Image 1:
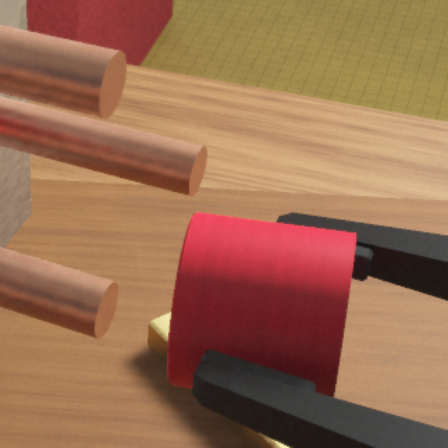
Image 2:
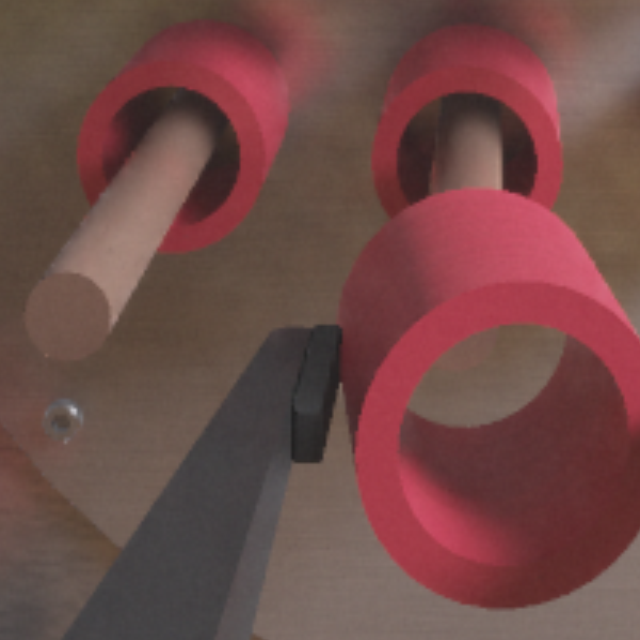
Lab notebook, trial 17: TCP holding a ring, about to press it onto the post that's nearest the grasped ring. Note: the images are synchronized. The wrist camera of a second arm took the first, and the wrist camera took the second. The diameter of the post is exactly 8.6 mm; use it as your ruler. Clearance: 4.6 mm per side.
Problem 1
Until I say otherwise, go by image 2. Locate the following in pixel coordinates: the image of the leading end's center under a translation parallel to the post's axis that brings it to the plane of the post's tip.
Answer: (473, 275)

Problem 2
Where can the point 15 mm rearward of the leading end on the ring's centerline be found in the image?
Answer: (500, 404)

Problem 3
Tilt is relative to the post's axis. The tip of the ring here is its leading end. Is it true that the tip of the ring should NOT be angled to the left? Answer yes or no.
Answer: yes

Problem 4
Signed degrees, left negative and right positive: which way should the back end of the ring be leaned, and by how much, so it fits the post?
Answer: -10.3°

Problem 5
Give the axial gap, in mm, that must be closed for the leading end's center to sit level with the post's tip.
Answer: 10.5 mm

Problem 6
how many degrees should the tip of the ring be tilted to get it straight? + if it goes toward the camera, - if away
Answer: +2.0°

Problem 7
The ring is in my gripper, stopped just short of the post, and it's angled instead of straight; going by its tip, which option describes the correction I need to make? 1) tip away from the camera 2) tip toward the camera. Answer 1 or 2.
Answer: 2

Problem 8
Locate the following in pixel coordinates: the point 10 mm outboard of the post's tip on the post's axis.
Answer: (450, 376)

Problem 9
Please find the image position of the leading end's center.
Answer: (470, 324)

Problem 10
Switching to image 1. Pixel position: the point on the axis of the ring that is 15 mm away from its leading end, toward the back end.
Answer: (294, 315)

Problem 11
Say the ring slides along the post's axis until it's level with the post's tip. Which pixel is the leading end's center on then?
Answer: (112, 277)

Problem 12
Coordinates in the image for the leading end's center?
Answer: (183, 298)

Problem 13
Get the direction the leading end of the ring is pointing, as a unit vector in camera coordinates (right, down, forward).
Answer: [-0.95, -0.14, 0.29]

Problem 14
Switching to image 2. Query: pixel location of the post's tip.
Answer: (454, 326)

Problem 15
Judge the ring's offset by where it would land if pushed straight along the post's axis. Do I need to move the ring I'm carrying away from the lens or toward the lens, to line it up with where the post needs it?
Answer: I need to move it away from the lens.

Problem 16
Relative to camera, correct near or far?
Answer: Far

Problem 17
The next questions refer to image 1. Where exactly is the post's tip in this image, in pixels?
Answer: (106, 310)

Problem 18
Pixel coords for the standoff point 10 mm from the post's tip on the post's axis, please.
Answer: (172, 331)

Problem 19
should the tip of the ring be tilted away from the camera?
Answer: yes
